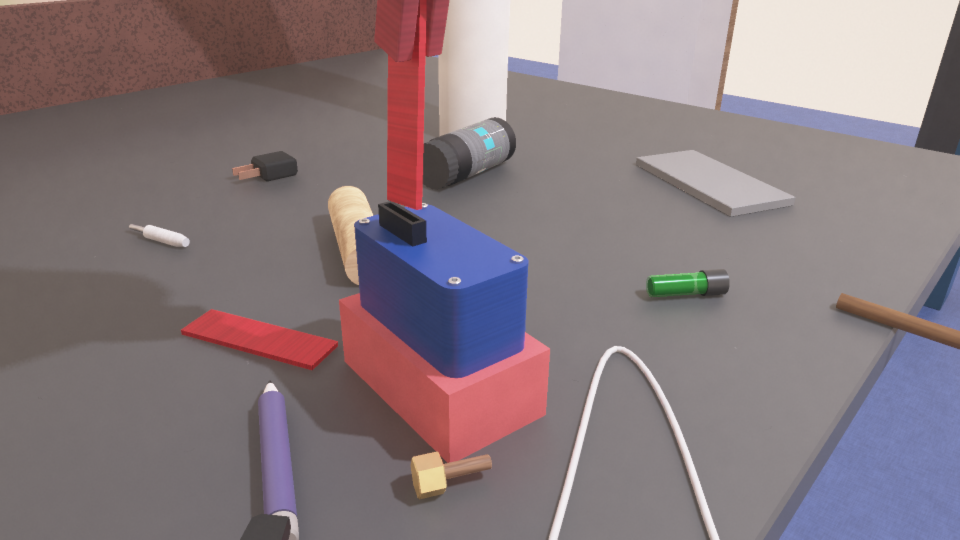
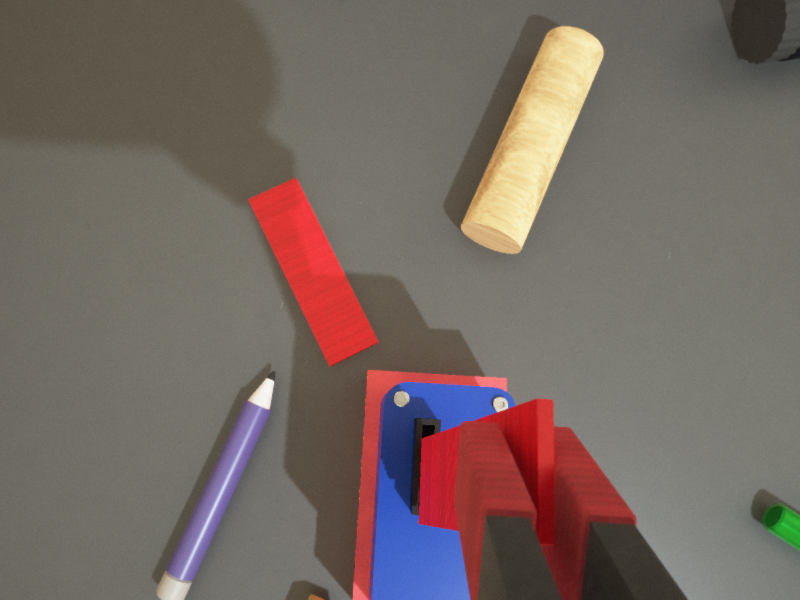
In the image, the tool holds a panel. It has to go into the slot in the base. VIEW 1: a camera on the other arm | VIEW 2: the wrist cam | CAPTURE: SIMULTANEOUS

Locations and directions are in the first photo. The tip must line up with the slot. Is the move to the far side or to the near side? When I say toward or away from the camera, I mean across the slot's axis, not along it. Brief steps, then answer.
Tip at (403, 204), slot at (401, 212)
Gap along the axis ≈ 5.0 mm
Pushed straight in, it lands at (404, 215)
Its miss has a component of 3.2 px to the near side
Scale that way ≈ 0.9 px/mm
Offset = 3.2 / 0.9 = 3.6 mm
Final answer: Far side
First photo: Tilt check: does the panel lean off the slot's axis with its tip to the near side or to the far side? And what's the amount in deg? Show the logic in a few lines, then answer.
If it were straight, the panel would be seen about 68° from end-on
It's seen about 79° from end-on
Its back end leans 79 - 68 = 11° to the far side, so its tip points to the near side
Final answer: Near side, 11 deg
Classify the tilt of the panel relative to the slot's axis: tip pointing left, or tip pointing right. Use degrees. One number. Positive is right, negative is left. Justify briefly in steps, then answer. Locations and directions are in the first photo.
Tip at (403, 204)
50 mm back along its center line: (405, 84)
If it were straight, that would be at (398, 87)
The difference has a component of 7.3 px right
At about 2.48 px/mm, that's 7.3 / 2.48 = 2.9 mm
Its back end leans asin(2.9 / 50) = 3° that way, so its tip points left
Final answer: -3
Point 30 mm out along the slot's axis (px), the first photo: (398, 146)
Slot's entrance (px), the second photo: (426, 466)
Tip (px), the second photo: (425, 480)
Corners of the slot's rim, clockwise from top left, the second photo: (422, 424), (434, 425), (430, 509), (418, 509)
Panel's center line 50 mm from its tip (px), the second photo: (480, 475)
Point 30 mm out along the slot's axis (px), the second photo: (438, 476)
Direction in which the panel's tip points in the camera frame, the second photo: [-0.21, 0.28, 0.94]
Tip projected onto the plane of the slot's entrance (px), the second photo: (423, 479)
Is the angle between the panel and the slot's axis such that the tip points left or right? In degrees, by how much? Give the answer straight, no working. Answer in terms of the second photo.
Left, 9 deg
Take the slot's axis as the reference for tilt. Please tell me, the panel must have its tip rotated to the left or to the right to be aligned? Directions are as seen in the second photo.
To the right.
